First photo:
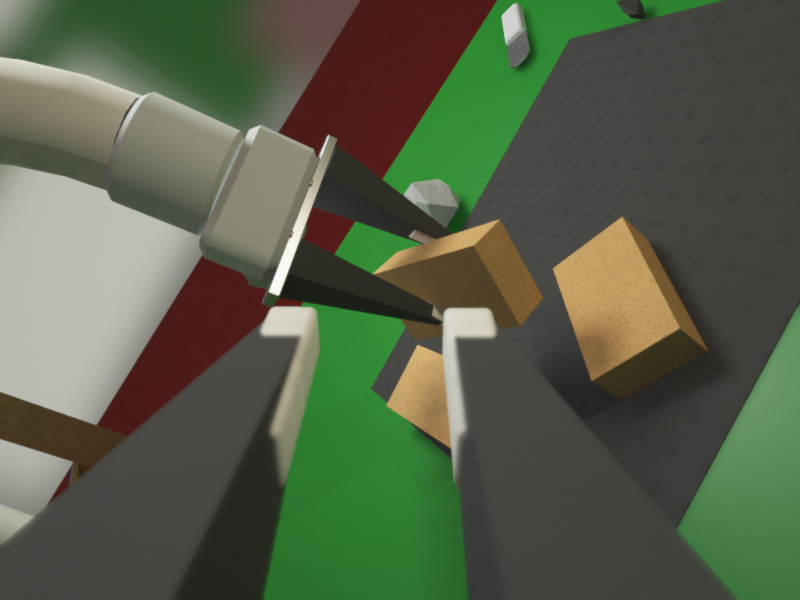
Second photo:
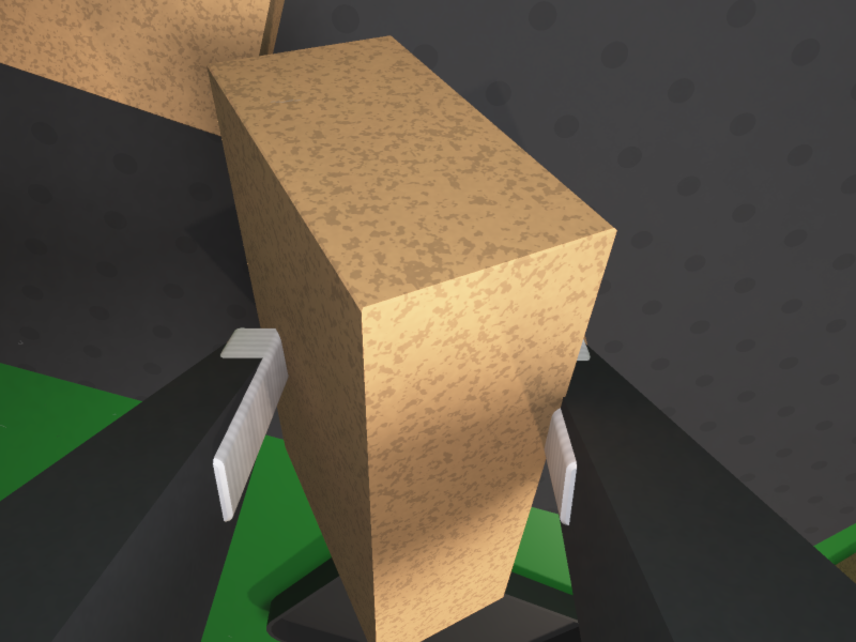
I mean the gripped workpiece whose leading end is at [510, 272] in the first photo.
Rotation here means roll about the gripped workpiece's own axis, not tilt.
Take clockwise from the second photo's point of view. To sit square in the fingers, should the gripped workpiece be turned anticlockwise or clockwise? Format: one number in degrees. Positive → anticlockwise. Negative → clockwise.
-28
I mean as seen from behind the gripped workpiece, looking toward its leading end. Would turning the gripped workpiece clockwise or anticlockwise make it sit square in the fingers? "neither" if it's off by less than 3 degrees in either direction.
Clockwise
